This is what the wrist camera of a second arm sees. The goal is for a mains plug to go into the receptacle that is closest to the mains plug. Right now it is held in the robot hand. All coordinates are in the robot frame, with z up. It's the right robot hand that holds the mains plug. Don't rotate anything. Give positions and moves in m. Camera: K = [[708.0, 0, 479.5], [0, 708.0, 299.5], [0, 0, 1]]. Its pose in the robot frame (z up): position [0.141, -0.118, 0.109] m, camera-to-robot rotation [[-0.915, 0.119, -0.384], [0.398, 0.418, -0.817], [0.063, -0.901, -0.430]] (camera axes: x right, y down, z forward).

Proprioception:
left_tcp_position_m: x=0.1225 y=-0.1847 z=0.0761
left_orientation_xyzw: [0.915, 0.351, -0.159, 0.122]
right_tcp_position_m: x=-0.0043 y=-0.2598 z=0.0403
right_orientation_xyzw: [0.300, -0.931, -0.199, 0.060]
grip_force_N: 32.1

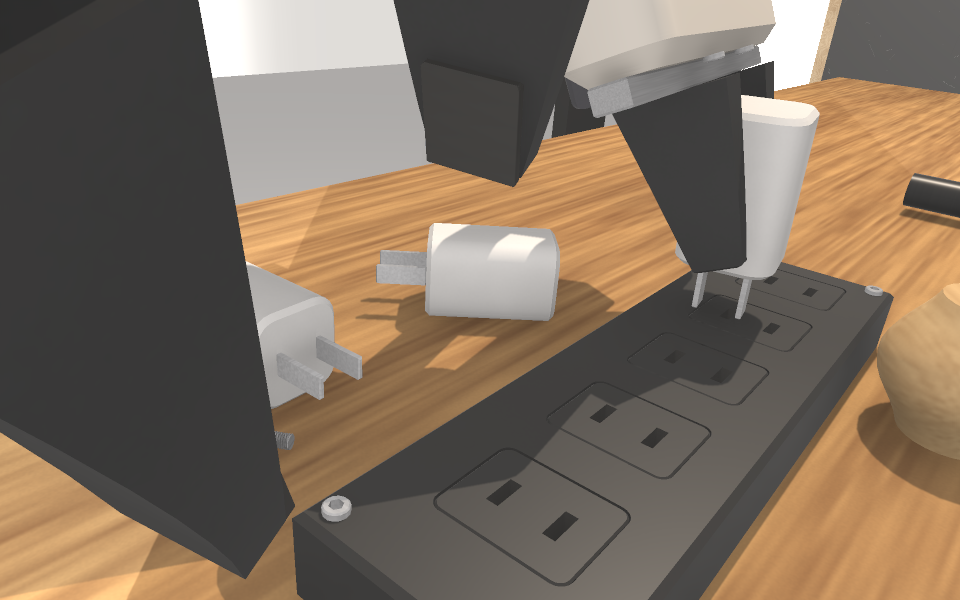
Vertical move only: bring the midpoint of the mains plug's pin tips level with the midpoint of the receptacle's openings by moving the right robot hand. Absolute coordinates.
x=-0.0043 y=-0.2598 z=0.0400
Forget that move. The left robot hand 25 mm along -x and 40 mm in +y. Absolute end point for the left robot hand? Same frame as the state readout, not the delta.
x=0.0975 y=-0.1447 z=0.0761
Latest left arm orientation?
[0.915, 0.351, -0.159, 0.122]
